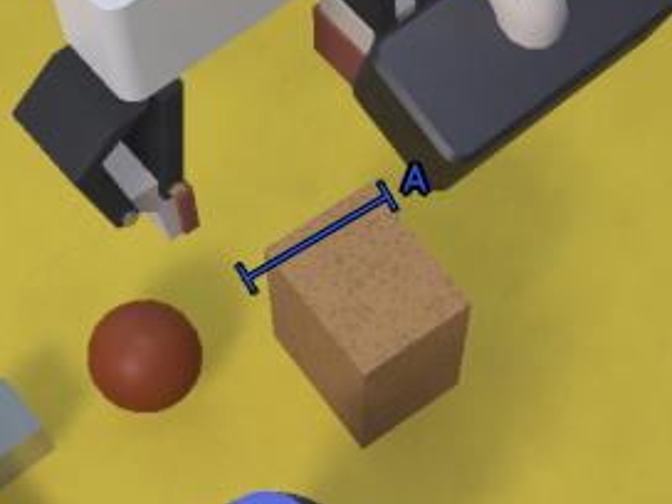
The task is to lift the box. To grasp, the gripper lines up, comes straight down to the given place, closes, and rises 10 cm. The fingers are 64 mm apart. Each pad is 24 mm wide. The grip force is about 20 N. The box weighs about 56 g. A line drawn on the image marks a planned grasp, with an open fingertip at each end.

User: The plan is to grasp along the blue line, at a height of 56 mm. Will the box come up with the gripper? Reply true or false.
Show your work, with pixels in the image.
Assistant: Open fingertips: (246, 278) and (387, 196)
Way in: clear.
The fingers overlap it by 20 mm from their tips.
Width at the pads: 48 mm
Once gripped, the pads press on it head-on.
Weight: about 56 g
Center of mass: (366, 320), 28 mm horizontally from the middle of where it's gripped
The pads can hold that.
Answer: true
